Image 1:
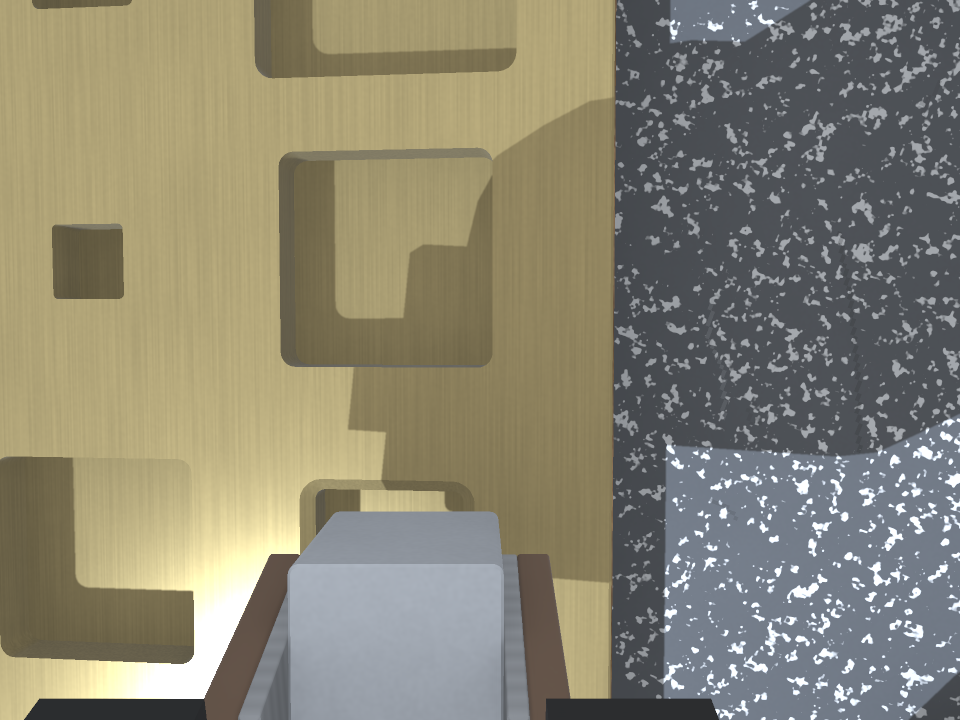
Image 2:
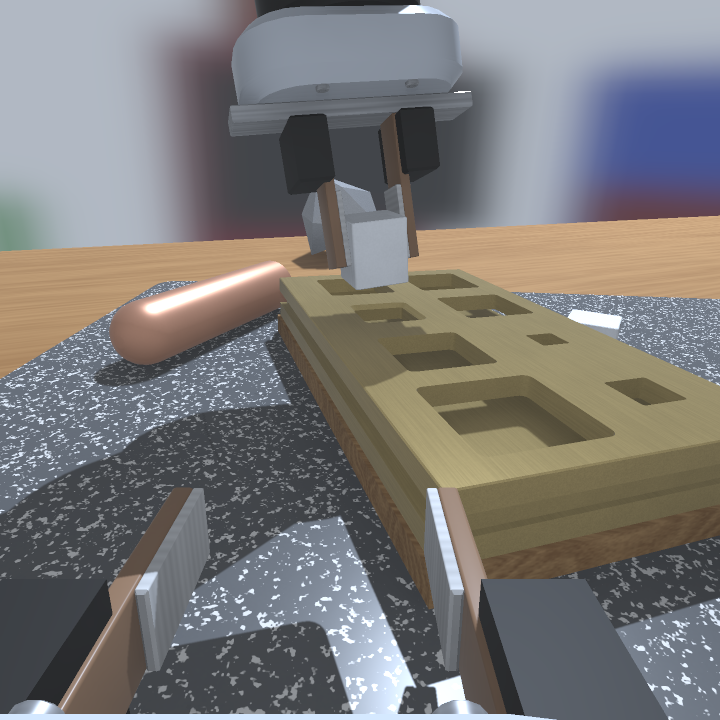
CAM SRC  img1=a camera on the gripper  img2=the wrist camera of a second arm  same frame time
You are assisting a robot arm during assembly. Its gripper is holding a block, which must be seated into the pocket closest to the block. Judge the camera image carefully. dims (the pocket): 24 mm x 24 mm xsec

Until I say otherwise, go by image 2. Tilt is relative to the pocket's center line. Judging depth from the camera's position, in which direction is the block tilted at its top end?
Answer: Toward the camera's position

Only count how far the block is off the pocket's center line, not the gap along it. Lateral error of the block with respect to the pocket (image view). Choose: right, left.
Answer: Left

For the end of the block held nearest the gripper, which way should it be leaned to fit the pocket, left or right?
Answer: right

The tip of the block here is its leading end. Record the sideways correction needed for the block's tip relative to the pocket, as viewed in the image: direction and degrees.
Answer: Left, 5°

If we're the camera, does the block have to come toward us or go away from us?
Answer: away from us

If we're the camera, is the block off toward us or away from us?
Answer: toward us

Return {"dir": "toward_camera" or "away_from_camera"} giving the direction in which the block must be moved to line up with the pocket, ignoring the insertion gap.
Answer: {"dir": "away_from_camera"}
